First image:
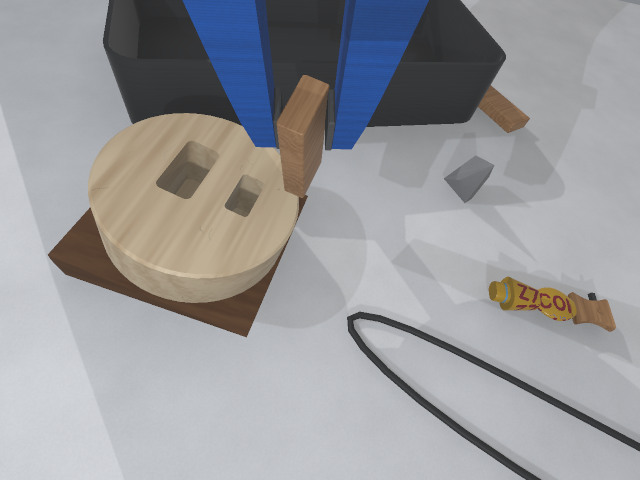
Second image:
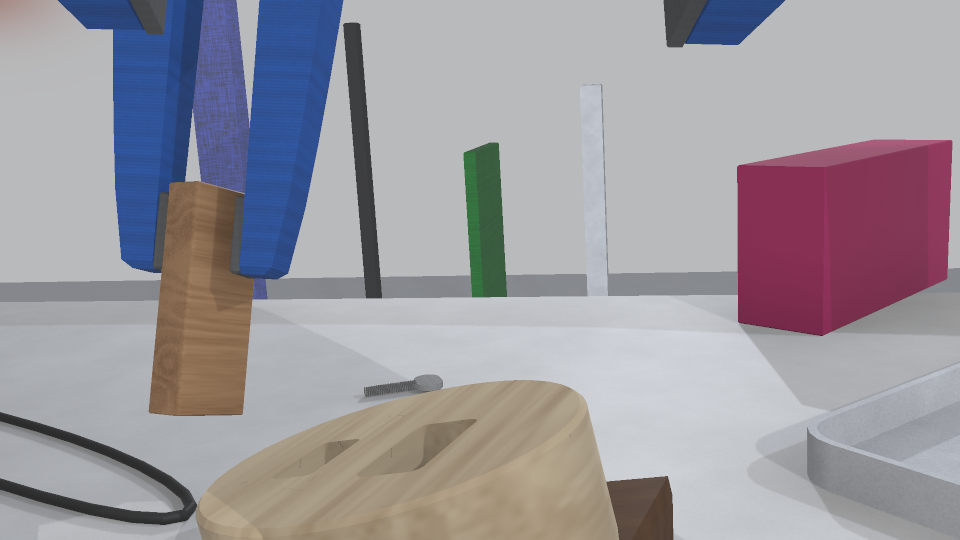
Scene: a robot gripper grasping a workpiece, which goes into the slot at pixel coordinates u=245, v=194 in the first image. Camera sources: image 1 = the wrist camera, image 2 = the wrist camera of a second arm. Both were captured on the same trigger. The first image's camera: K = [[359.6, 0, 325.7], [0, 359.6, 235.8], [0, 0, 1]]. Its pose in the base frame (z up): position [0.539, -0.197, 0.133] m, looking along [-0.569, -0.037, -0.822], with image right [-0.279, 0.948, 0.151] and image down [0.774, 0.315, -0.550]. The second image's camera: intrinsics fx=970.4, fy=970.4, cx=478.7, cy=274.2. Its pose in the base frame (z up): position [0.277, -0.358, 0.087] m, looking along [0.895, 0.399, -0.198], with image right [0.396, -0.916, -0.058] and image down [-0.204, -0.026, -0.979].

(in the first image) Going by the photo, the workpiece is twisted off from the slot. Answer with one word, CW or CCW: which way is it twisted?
CW
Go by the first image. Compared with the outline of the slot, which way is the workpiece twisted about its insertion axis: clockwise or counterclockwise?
It's twisted clockwise.
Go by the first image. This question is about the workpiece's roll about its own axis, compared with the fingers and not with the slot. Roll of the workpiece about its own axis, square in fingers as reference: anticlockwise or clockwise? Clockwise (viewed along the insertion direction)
clockwise
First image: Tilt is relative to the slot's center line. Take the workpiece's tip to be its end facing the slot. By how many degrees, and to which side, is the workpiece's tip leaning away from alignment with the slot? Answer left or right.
12 degrees, right
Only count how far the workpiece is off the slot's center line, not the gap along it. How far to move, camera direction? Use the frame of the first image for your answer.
9.0 mm toward the camera.
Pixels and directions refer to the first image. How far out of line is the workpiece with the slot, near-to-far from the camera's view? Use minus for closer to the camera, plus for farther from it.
+9.0 mm
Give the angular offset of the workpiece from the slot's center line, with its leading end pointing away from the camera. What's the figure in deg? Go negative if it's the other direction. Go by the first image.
18
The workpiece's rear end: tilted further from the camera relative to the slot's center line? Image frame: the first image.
no
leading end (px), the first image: (303, 175)
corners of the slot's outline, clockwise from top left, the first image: (243, 173), (265, 183), (246, 218), (223, 207)
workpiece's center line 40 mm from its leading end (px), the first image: (303, 120)
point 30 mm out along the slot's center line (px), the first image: (258, 149)
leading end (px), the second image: (197, 414)
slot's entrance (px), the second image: (317, 458)
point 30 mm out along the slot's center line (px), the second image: (279, 326)
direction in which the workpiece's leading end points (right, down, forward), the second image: [-0.06, 0.99, -0.10]
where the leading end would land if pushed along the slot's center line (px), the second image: (217, 485)
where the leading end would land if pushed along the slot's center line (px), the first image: (292, 196)
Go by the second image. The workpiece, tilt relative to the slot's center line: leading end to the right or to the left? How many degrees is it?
left, 20°
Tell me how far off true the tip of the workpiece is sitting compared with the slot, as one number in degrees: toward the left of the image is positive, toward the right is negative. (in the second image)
20°
